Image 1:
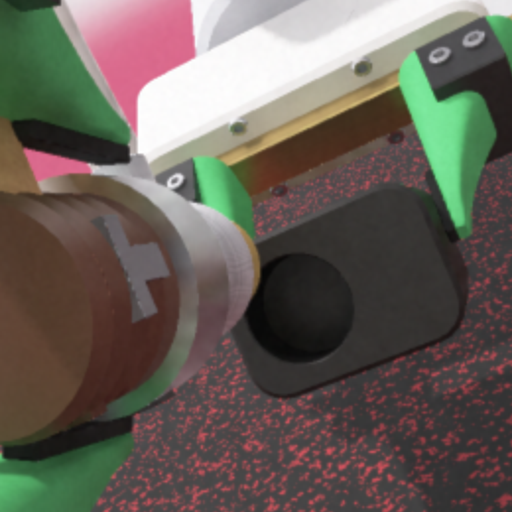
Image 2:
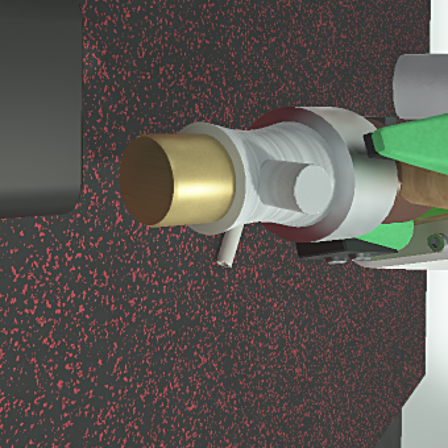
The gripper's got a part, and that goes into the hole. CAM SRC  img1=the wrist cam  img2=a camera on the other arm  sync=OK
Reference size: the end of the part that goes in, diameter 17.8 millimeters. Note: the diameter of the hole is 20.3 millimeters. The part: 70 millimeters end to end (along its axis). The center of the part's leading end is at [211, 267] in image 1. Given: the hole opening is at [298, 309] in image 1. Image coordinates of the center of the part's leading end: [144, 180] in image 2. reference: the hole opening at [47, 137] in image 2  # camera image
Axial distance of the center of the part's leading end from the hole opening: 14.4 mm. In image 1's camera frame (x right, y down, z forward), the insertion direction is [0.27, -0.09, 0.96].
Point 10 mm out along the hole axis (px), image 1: [286, 316]
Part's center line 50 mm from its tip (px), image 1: [78, 299]
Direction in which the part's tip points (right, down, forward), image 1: [0.27, -0.09, 0.96]
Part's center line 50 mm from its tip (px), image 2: [331, 171]
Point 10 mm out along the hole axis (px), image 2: [89, 136]
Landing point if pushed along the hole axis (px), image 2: [78, 183]
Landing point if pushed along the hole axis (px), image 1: [234, 262]

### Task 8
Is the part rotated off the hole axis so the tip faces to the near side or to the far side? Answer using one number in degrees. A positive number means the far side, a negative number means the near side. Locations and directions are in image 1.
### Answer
0

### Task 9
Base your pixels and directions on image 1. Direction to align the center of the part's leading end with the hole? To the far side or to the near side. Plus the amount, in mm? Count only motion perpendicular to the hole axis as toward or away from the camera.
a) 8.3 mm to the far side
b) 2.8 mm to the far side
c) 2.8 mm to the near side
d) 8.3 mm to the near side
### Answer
d

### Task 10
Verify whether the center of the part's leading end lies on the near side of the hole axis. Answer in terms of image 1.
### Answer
No

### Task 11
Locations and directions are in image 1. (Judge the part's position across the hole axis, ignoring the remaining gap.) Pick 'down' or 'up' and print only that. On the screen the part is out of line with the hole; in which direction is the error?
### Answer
up

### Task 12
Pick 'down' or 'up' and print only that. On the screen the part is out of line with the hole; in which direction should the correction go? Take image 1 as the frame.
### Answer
down

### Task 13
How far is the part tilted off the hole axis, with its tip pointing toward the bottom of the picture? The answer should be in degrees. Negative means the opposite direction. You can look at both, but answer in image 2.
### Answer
0

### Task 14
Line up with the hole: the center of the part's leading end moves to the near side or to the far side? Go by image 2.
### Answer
Far side

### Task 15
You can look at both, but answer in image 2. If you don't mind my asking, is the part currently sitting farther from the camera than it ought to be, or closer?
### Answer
closer
